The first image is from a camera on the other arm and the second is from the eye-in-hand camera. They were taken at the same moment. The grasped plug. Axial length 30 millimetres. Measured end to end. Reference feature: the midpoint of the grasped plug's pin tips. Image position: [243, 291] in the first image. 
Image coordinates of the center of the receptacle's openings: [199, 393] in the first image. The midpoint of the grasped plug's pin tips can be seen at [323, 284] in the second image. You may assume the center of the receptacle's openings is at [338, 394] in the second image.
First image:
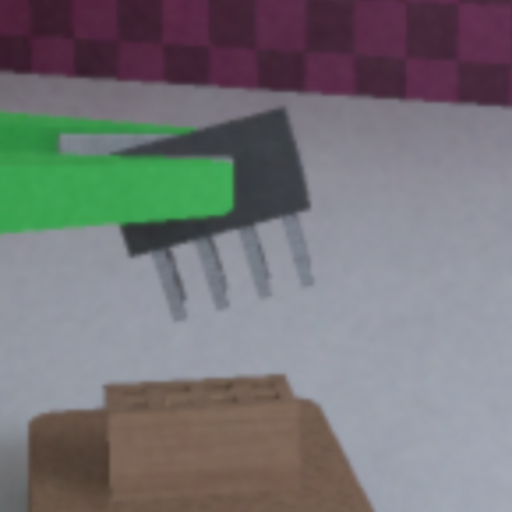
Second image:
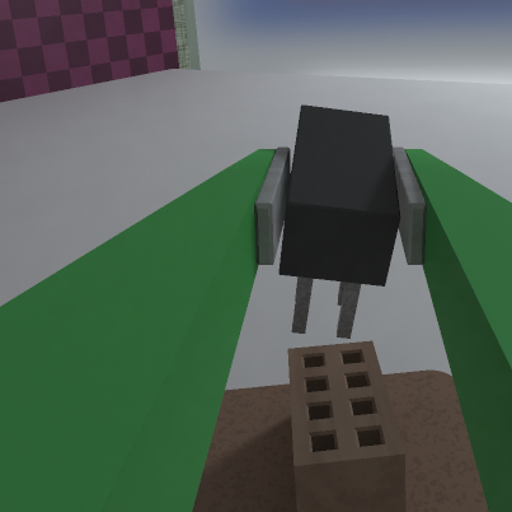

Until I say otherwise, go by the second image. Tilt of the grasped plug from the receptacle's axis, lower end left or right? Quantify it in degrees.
left, 9°

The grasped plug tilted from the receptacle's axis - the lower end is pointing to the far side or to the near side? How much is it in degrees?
far side, 15°

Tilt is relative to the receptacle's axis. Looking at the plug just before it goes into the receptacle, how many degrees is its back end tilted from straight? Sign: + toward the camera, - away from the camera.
+15°

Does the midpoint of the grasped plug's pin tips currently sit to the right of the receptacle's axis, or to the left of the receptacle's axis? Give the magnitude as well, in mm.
left, 2 mm

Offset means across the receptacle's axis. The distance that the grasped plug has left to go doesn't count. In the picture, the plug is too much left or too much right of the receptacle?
Too much left

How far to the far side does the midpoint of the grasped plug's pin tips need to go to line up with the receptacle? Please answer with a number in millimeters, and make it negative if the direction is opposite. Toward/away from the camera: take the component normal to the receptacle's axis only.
-9

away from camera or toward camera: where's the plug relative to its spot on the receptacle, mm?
away from camera, 9 mm

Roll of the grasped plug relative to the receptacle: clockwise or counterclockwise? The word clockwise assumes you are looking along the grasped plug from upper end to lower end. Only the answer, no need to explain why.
clockwise

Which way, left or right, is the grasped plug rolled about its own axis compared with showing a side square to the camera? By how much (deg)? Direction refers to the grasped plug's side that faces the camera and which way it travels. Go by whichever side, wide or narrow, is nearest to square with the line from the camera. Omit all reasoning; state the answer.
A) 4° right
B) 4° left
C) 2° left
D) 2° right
A
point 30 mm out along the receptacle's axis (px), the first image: [195, 235]
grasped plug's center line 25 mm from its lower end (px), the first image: [205, 168]
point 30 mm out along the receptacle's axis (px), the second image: [332, 248]
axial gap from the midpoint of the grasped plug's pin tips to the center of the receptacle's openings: 19 mm
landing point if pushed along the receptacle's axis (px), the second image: [327, 368]
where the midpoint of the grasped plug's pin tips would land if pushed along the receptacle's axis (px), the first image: [245, 388]
